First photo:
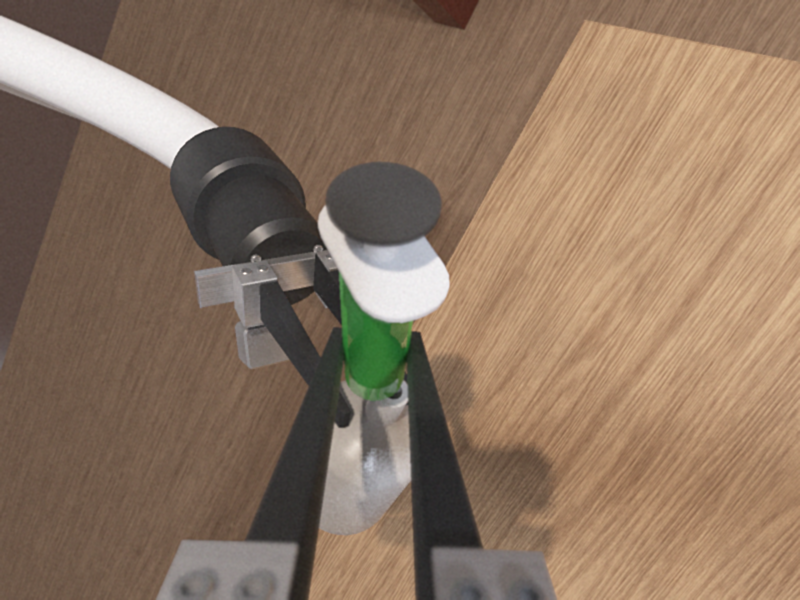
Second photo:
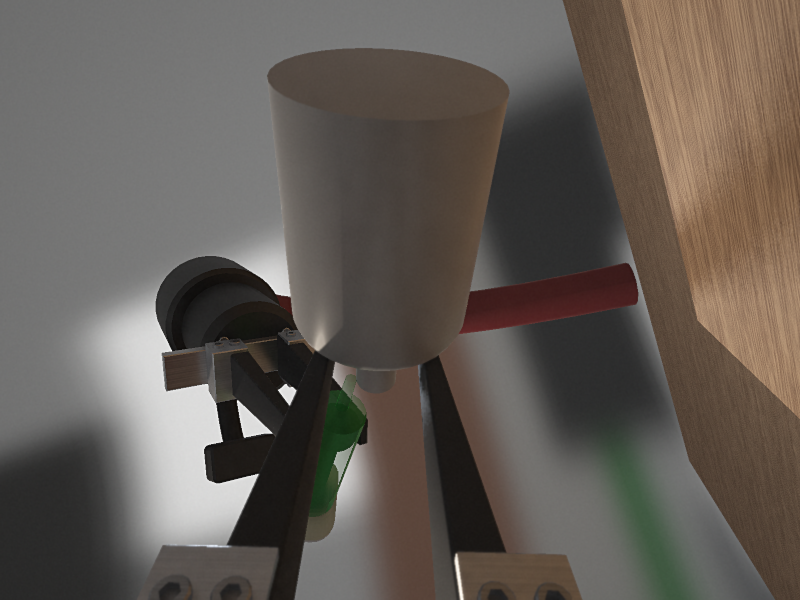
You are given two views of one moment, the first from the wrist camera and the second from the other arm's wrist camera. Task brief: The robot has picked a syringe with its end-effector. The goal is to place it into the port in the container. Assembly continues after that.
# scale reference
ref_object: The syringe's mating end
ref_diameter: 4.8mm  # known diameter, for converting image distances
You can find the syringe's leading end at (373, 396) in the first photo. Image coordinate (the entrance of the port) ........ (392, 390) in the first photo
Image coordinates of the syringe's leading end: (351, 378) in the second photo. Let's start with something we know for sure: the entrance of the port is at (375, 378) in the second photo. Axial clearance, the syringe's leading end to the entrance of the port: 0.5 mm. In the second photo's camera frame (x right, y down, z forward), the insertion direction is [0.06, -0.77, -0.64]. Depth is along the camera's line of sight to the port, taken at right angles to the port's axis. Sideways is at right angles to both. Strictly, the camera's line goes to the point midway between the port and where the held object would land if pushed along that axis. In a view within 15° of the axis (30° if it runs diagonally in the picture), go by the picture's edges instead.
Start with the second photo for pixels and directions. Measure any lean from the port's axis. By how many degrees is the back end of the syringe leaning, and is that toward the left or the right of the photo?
13°, toward the left.
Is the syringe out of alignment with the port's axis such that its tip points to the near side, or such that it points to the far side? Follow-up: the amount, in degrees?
1° to the far side
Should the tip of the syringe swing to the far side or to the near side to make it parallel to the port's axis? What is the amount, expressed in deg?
1° to the near side
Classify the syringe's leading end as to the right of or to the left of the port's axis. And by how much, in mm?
8.4 mm left
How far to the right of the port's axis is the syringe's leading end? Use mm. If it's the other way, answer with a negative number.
-8.4
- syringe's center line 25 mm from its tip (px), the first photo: (375, 363)
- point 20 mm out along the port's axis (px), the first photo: (407, 361)
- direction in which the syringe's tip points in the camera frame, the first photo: [-0.07, 0.59, 0.81]
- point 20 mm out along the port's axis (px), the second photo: (374, 414)
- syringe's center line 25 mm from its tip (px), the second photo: (336, 422)
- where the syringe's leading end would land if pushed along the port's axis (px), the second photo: (351, 377)
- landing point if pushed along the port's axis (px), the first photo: (373, 397)
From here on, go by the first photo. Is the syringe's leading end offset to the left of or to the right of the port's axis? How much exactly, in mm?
5.3 mm left
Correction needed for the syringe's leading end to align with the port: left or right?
right
